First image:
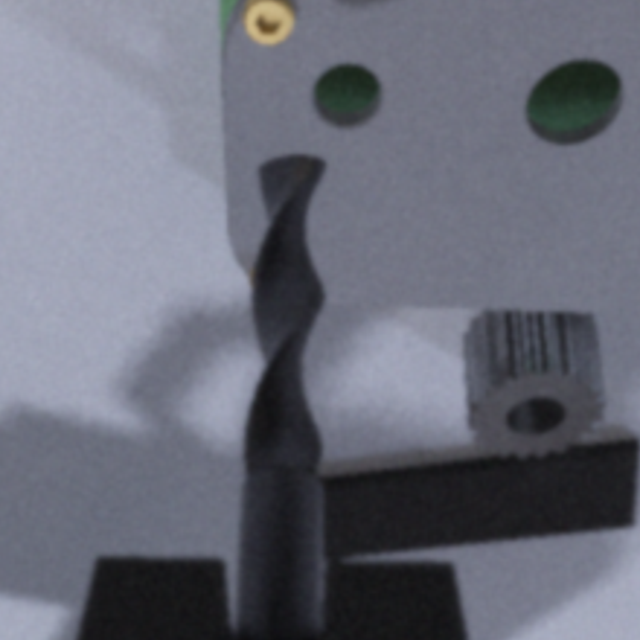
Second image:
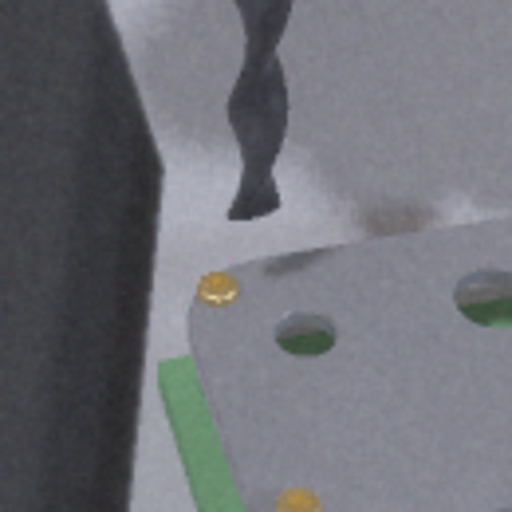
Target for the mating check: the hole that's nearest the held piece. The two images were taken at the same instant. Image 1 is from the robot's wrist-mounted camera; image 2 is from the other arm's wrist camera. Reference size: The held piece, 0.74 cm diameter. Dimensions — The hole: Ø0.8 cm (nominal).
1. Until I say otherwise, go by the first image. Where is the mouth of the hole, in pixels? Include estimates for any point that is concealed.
[347, 97]
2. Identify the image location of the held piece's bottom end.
[292, 168]
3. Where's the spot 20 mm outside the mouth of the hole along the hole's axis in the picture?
[347, 222]
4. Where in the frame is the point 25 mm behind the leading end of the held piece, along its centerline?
[286, 352]
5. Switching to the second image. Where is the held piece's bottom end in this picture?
[253, 209]
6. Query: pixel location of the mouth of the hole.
[305, 332]
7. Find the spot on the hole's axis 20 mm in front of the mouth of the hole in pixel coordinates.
[314, 219]
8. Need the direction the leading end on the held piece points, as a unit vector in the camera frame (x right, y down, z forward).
[-0.11, 0.74, 0.66]
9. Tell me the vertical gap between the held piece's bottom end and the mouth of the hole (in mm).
18.2 mm
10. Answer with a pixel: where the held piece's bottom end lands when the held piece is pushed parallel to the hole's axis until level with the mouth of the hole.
[248, 312]
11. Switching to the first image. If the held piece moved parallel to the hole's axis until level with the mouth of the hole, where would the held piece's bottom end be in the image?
[295, 53]
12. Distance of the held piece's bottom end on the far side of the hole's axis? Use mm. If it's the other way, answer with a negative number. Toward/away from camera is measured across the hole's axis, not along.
-5.5
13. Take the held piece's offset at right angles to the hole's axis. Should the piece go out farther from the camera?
Yes
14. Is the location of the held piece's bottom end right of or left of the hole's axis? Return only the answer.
left
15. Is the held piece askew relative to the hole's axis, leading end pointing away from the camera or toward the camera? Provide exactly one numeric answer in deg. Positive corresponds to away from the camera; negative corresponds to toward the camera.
0
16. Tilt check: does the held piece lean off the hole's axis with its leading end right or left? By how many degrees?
0°
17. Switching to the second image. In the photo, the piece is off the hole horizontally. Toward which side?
The left side
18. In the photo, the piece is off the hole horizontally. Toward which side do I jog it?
The right side
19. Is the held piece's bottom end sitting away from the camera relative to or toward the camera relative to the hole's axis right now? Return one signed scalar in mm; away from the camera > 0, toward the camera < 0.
3.1
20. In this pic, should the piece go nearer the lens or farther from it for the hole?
Nearer
